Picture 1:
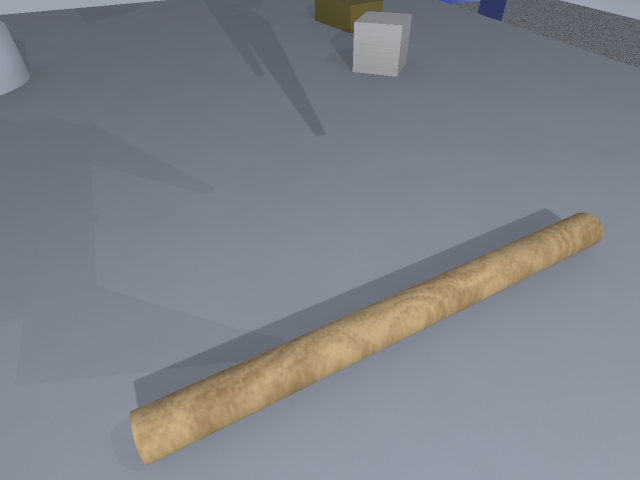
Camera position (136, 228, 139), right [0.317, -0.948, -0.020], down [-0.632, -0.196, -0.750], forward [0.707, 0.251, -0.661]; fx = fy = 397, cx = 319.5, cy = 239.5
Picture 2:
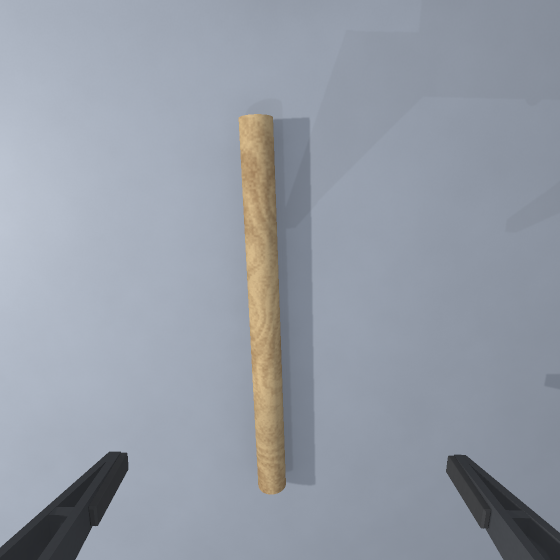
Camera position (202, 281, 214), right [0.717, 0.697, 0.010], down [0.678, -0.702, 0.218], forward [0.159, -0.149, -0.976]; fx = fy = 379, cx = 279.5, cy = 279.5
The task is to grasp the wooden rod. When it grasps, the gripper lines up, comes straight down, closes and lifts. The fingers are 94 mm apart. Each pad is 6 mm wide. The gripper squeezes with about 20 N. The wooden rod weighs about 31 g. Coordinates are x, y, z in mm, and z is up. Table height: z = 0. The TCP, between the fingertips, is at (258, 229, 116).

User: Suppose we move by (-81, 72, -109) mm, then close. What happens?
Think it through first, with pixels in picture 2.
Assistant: Open fingertips: (175, 132) and (358, 136)
Their height above the table: 7 mm
Way in: clear.
The fingers overlap it by 10 mm from their tips.
Width at the pads: 16 mm
Once gripped, the pads press on it head-on.
Weight: about 31 g
Center of mass: (264, 320), 101 mm horizontally from the middle of where it's gripped
The pads can hold that.
Answer: It's held firmly, and lifts cleanly.

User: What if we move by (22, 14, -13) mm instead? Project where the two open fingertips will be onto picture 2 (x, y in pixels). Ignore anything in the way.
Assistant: (220, 446) and (501, 449)

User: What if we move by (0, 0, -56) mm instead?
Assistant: (177, 372) and (390, 375)

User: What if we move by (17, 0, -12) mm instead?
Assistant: (183, 468) and (464, 470)
